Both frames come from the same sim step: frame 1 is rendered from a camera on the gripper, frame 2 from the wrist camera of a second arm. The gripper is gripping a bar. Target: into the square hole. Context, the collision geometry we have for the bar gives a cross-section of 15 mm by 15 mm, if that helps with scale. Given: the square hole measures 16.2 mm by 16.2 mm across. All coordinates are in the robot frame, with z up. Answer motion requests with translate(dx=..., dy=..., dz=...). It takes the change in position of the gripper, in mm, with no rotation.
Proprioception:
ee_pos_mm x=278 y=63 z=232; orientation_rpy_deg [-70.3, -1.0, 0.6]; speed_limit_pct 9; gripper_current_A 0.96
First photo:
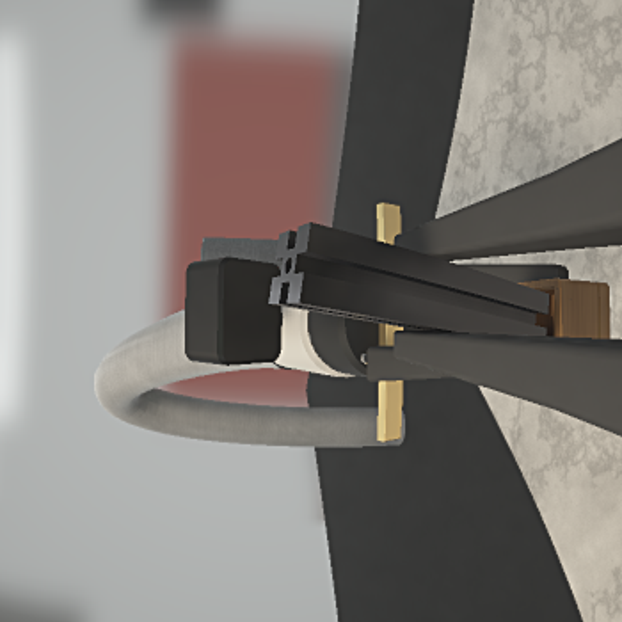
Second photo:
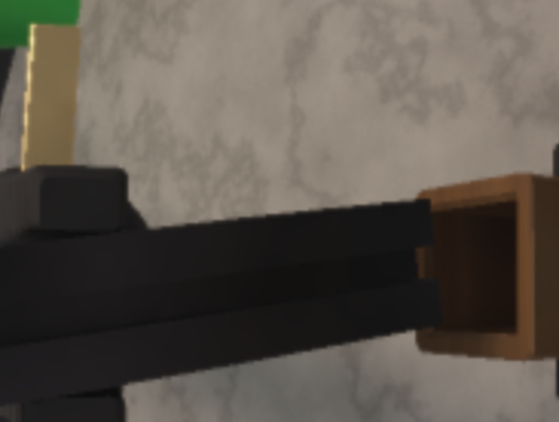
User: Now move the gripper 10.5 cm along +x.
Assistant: translate(dx=105, dy=0, dz=0)
